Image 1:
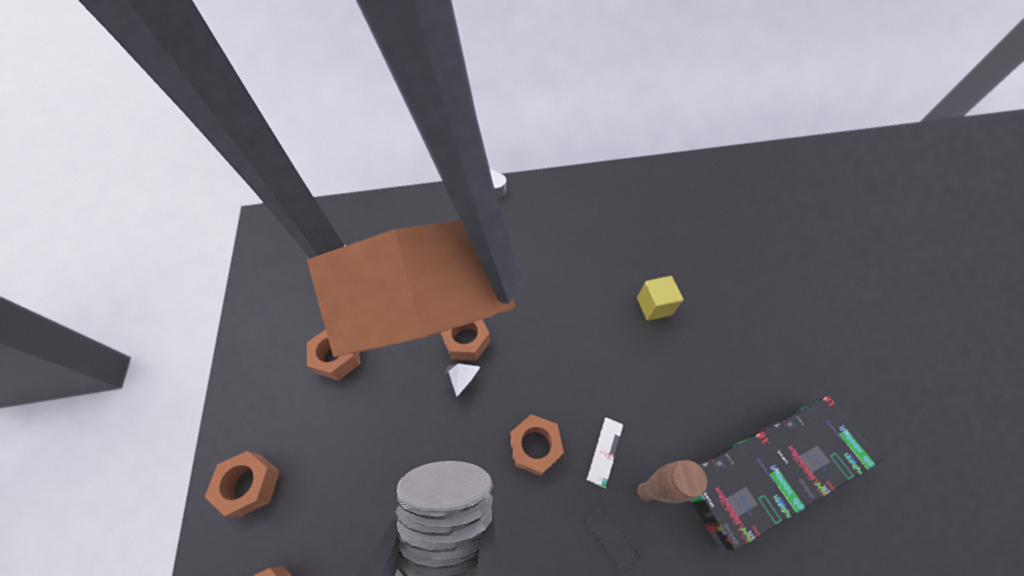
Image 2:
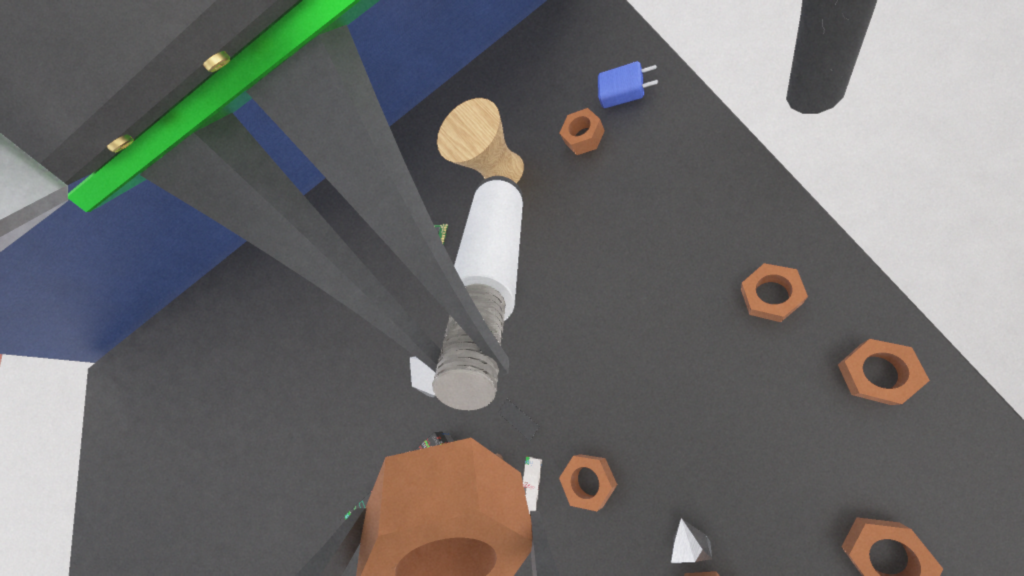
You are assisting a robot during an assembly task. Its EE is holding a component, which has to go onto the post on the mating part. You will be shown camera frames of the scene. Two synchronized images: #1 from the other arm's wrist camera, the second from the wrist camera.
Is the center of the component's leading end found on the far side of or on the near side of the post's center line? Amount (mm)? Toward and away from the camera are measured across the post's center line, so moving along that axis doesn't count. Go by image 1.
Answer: Near side, 4.0 mm

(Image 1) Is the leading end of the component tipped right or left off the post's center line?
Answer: Right

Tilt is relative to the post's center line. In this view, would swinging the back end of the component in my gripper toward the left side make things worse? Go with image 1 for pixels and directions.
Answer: Yes
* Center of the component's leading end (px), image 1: (430, 327)
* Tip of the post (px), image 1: (445, 480)
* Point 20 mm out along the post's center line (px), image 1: (445, 400)
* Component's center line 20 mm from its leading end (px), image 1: (408, 244)
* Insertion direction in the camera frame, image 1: [-0.01, 1.00, 0.03]
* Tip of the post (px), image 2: (463, 392)
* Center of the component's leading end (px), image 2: (443, 490)
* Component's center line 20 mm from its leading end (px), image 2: (447, 565)
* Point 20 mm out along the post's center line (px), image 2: (454, 441)
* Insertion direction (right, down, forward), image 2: [0.05, -0.62, 0.78]
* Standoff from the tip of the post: 38.5 mm
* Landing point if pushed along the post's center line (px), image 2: (463, 382)
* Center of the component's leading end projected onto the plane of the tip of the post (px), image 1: (429, 489)
